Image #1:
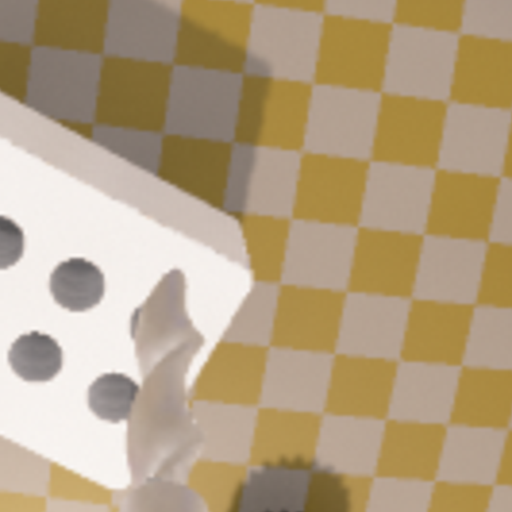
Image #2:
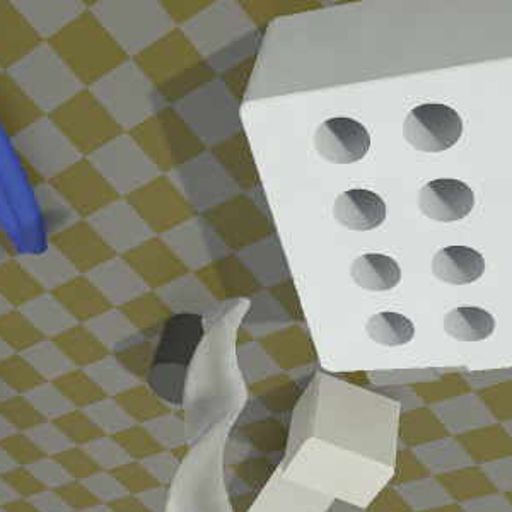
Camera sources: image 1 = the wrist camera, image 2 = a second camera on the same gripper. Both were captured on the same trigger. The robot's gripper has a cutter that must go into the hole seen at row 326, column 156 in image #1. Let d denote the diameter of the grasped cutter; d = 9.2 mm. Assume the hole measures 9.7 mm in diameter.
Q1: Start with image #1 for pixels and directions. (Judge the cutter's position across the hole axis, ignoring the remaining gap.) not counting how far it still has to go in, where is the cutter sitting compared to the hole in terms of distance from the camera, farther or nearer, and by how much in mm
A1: nearer, 17.2 mm
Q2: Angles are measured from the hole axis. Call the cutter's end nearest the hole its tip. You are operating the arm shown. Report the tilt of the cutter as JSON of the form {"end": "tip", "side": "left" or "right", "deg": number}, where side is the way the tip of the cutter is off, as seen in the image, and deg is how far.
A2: {"end": "tip", "side": "right", "deg": 2}
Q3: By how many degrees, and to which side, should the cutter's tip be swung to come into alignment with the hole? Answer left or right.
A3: 2 degrees, left
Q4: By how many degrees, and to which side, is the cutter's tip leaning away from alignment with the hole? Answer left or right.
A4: 2 degrees, right
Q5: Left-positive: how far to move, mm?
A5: 2.4 mm
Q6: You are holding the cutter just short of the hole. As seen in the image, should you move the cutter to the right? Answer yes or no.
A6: No
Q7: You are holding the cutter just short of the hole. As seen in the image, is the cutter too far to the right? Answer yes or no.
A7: Yes
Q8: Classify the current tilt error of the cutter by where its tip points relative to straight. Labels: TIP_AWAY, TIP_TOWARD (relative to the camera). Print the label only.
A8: TIP_TOWARD
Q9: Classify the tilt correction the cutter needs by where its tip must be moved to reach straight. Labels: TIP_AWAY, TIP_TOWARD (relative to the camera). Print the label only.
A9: TIP_AWAY
